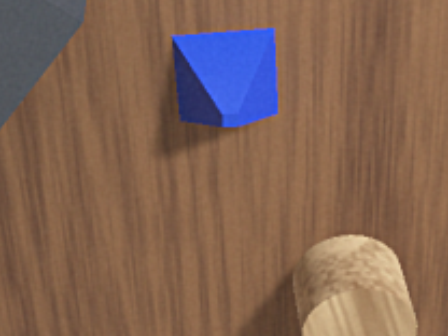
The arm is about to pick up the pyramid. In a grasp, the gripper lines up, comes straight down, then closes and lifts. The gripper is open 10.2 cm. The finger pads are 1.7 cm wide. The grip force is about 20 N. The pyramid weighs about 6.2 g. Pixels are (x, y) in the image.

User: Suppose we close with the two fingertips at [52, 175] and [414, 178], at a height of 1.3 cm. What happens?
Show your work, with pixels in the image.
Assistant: Way in: clear.
Between the pads: nothing. They close 0.9 cm to the side of it.
Answer: The fingers miss it, and close on air.
